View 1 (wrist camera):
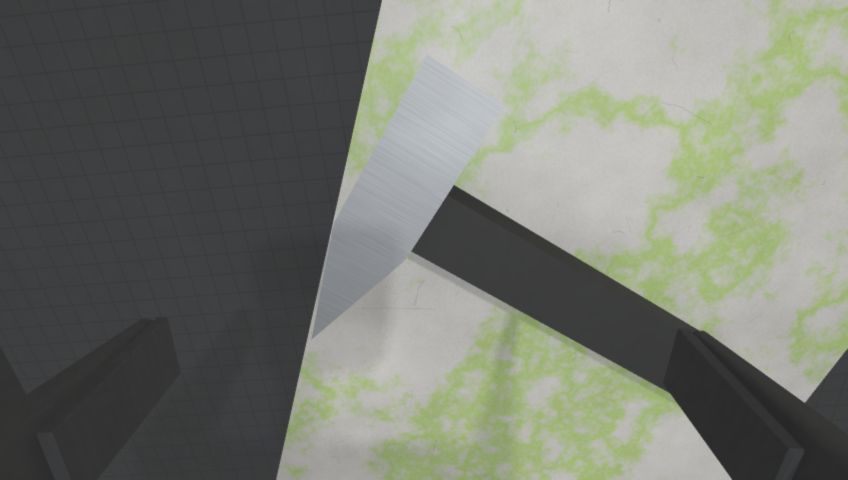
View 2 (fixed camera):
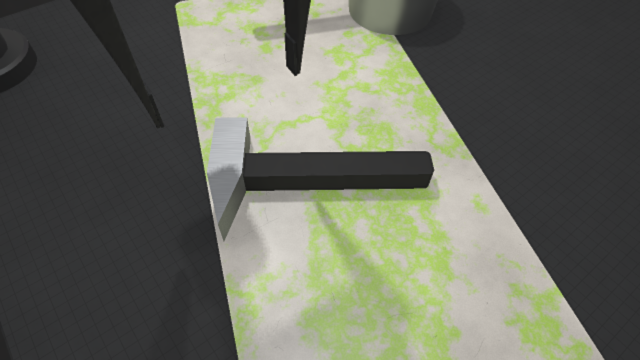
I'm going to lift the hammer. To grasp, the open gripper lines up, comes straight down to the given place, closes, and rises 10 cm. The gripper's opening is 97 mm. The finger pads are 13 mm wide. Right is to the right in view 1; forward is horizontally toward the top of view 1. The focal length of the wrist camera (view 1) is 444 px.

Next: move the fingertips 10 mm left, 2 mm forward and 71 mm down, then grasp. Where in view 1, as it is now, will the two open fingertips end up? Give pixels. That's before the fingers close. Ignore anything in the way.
[254, 214] and [538, 220]

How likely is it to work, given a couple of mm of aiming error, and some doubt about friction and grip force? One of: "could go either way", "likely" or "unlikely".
could go either way

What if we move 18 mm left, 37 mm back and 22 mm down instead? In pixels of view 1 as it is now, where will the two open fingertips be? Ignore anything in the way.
[181, 410] and [535, 418]

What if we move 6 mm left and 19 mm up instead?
[73, 418] and [692, 431]

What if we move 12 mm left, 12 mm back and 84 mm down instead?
[265, 238] and [520, 244]
